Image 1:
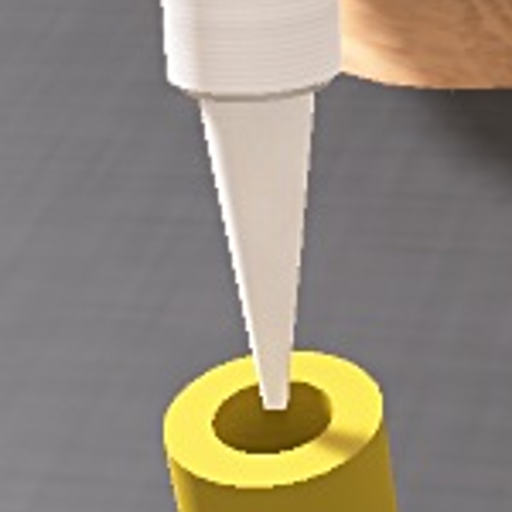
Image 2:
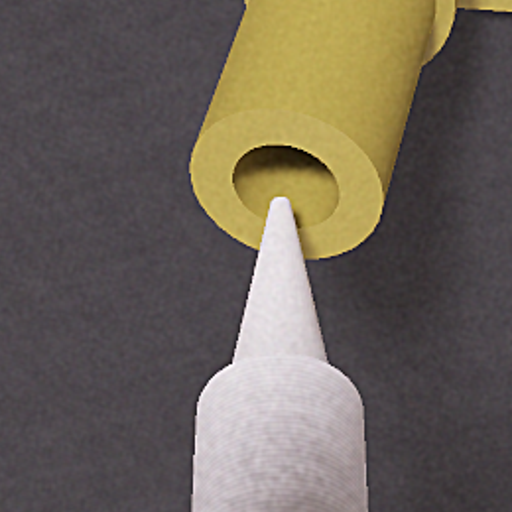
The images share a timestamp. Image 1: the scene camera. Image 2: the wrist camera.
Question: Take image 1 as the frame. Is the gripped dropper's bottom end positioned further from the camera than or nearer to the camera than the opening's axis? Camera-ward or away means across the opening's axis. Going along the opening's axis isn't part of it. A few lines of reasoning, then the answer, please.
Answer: Image 1: tip at (275, 405), opening at (272, 416)
Image 2: tip at (280, 205), opening at (285, 187)
Let g be the gap along the axis, d the offset away from image 1's camera, and s the offset to the right in image 1
s ≈ 0.4 mm
In image 1 it looks 0.9 mm out along the axis: 0.8 g + 0.6 d = 0.9
In image 2 it looks 1.8 mm out along the axis: 0.7 g - 0.65 d + 0.28 s = 1.8
Solving: g = 1.7 mm, d = -0.8 mm
Answer: Nearer
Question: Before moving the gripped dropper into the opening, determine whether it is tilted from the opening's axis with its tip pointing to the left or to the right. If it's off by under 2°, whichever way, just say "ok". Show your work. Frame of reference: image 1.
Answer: Tip at (275, 405)
30 mm back along its center line: (255, 73)
If it were straight, that would be at (225, 109)
The difference has a component of 36.0 px to the right
At about 12.22 px/mm, that's 36.0 / 12.22 = 2.9 mm
Its tail end leans asin(2.9 / 30) = 6° that way, so its tip points to the left
Answer: Left
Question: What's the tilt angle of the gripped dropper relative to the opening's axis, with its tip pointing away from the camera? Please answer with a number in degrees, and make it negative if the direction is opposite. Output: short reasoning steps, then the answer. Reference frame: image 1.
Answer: If it were straight, the gripped dropper would be seen about 54° from end-on
It's seen about 67° from end-on
Its tail end leans 67 - 54 = 13° further from the camera, so its tip points nearer to the camera
Answer: -13
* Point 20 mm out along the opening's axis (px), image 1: (240, 226)
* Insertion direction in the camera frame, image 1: [0.12, 0.82, 0.56]
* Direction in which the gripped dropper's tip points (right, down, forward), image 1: [0.04, 0.94, 0.35]
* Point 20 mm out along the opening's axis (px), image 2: (238, 335)
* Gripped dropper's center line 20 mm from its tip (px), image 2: (280, 338)
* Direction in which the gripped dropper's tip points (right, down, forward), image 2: [0.00, -0.75, 0.67]
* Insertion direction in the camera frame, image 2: [0.22, -0.80, 0.55]
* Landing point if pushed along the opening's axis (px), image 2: (284, 193)
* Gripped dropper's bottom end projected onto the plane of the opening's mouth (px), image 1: (278, 420)
